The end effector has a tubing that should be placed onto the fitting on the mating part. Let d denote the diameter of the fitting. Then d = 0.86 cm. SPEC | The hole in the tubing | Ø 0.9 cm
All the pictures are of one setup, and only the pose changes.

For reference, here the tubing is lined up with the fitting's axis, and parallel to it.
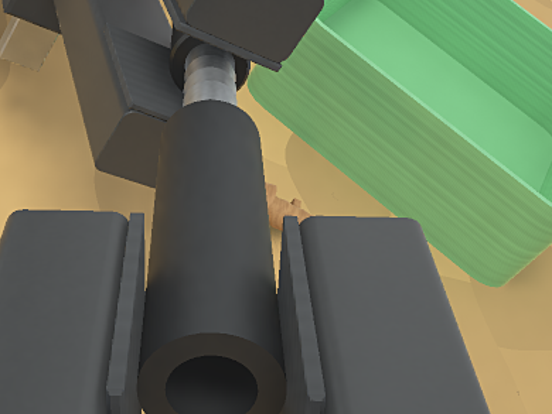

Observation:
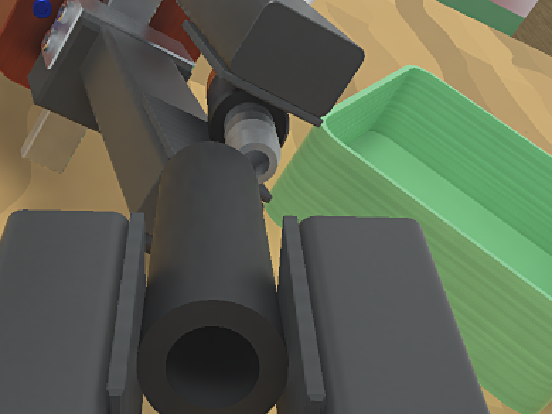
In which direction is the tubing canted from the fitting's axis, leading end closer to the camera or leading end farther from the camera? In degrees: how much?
0.1 degrees closer
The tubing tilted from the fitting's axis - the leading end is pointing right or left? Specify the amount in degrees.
0.1 degrees left
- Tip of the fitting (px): (255, 163)
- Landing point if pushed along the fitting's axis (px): (208, 179)

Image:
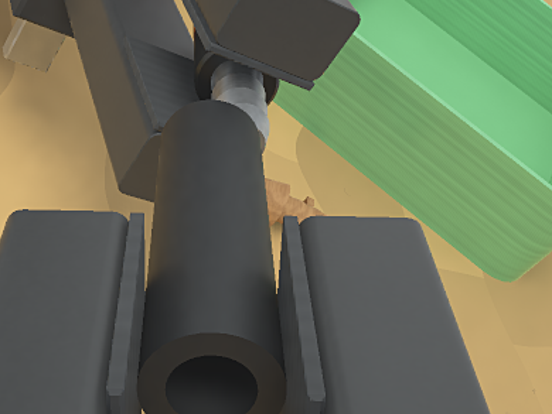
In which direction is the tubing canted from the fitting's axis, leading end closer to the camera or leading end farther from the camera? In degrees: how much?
1.9 degrees farther
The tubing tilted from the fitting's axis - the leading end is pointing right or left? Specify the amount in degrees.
0.6 degrees right
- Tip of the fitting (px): (242, 144)
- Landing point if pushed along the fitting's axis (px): (210, 142)

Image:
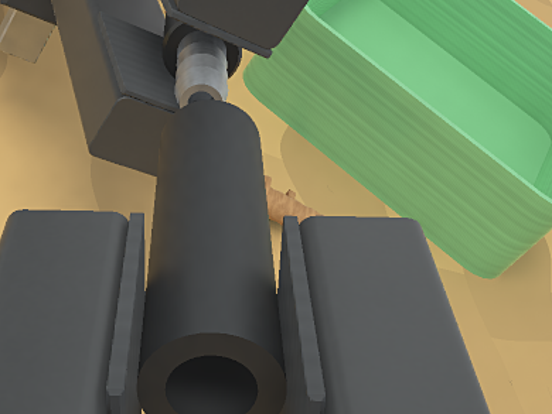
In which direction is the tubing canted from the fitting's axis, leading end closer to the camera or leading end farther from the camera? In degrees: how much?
0.0 degrees
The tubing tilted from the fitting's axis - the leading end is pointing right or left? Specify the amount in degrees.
0.0 degrees
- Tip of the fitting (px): (201, 103)
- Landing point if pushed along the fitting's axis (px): (210, 109)

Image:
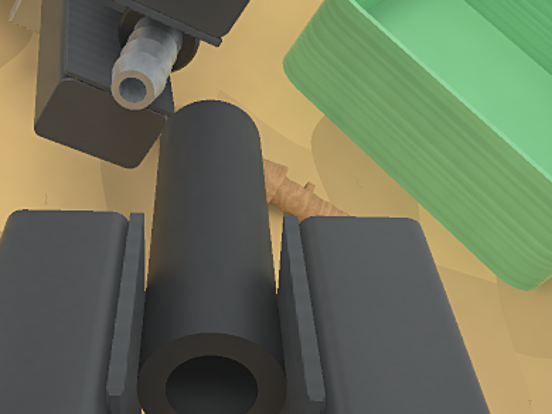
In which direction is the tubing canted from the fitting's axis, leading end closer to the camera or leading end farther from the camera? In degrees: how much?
4.0 degrees farther
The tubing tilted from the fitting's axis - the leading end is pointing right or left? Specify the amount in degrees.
7.2 degrees left
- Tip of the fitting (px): (132, 90)
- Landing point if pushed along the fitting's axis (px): (216, 121)

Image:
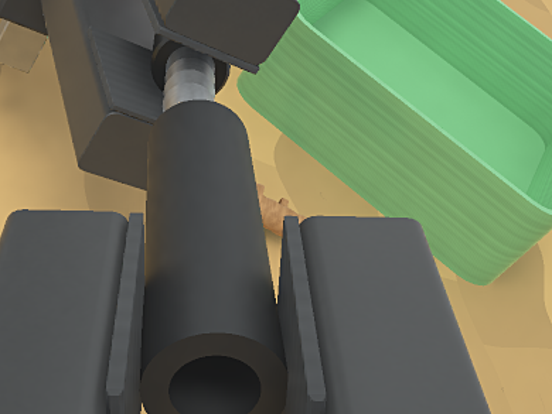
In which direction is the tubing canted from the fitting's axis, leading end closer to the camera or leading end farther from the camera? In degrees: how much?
0.0 degrees
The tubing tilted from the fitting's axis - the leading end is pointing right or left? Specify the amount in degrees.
2.4 degrees left
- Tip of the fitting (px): (188, 120)
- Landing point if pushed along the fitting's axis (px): (198, 109)

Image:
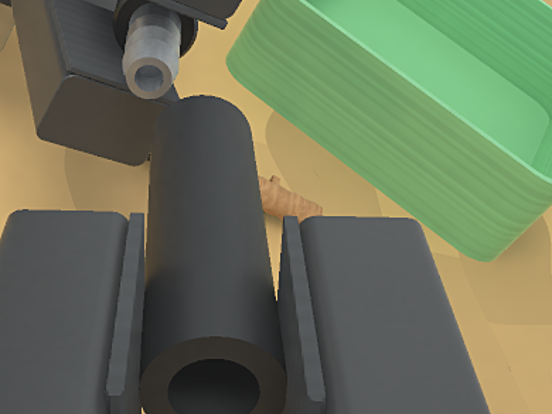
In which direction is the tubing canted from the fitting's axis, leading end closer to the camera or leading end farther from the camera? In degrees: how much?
1.0 degrees closer
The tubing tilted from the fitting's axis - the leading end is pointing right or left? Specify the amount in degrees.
1.4 degrees left
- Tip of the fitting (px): (149, 78)
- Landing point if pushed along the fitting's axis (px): (201, 124)

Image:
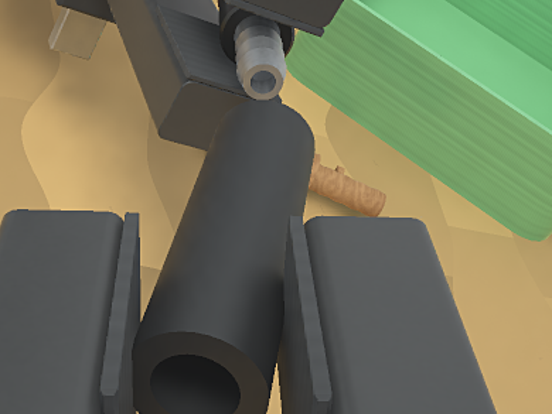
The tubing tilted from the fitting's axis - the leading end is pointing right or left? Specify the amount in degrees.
10.8 degrees right
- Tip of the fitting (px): (263, 82)
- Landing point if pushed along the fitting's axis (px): (256, 74)
